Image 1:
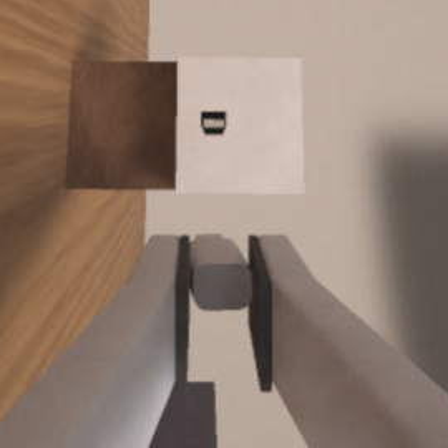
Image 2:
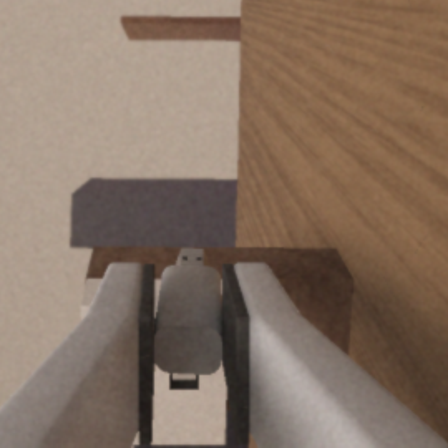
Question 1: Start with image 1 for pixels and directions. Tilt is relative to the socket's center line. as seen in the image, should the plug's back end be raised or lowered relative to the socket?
it should be raised.
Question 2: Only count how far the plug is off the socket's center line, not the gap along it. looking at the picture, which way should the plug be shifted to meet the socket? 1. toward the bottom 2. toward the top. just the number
2
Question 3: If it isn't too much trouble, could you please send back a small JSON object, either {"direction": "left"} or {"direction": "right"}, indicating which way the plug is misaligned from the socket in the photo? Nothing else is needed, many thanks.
{"direction": "left"}
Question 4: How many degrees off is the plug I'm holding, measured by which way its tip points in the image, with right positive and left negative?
-4°
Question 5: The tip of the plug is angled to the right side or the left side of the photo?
It is angled to the left side.
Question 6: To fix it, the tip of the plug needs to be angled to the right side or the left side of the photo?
It needs to be angled to the right side.
